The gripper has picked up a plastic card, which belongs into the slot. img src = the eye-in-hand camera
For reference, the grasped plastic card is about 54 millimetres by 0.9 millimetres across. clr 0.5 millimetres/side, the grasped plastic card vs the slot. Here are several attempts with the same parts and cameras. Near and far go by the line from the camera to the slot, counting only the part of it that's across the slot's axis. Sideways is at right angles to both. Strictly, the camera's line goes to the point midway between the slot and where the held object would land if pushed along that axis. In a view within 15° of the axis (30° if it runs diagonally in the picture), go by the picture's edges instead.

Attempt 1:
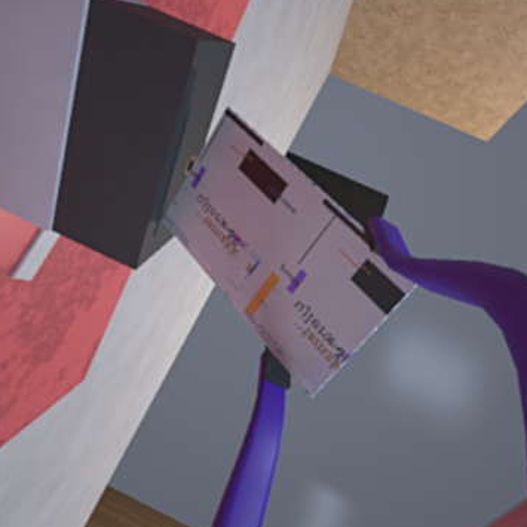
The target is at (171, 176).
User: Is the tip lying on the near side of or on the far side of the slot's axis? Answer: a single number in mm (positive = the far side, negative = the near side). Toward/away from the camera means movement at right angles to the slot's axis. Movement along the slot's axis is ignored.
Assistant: 1.2
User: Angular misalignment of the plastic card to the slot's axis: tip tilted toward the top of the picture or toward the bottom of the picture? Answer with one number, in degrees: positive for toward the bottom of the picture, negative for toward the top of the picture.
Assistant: -19.0
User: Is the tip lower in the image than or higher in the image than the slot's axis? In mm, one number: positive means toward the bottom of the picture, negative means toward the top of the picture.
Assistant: -6.8
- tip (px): (193, 166)

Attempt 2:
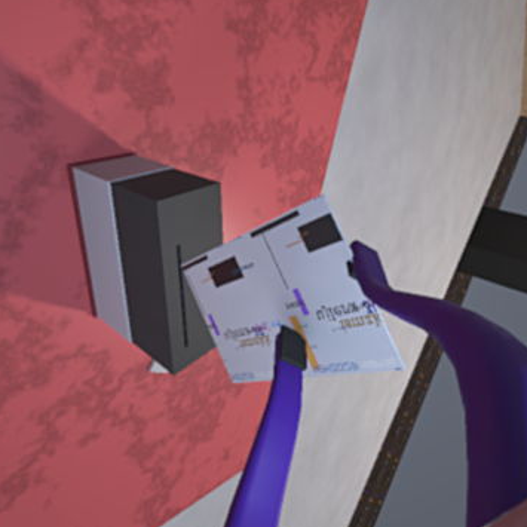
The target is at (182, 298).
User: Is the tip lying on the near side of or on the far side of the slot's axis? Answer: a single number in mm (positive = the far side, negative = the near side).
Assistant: -3.0
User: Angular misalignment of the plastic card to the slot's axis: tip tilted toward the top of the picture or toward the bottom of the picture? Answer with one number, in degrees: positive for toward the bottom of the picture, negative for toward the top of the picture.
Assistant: 22.0
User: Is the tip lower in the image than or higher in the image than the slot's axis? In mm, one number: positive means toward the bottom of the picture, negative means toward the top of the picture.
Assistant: 3.4
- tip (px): (207, 323)

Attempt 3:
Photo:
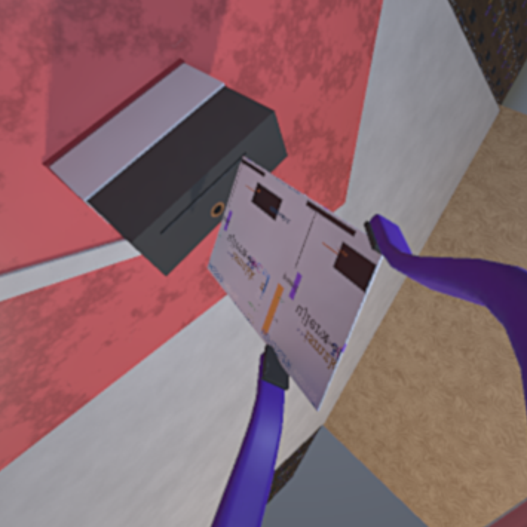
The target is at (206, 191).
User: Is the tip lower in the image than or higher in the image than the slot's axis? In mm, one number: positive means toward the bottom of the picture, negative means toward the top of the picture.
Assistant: 3.2
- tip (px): (225, 213)
